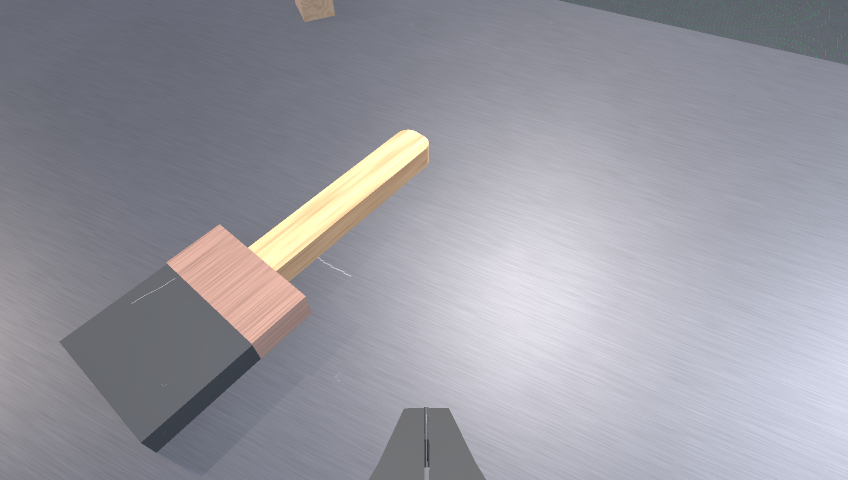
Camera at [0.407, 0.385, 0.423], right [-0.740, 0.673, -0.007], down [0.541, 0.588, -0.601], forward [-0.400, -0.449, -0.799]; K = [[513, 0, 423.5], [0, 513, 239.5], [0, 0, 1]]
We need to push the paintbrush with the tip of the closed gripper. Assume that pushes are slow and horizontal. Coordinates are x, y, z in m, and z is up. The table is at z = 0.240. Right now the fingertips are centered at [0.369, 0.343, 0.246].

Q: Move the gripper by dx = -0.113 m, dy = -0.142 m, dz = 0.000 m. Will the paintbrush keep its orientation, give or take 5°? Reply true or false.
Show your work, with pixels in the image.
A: The push goes from [426, 419] to [404, 89].
In the image, it goes mostly up.
The center of mass is at [254, 275].
The push's line passes right of the center of mass.
Pushing up, right of the center of mass, turns it counterclockwise.
Answer: false
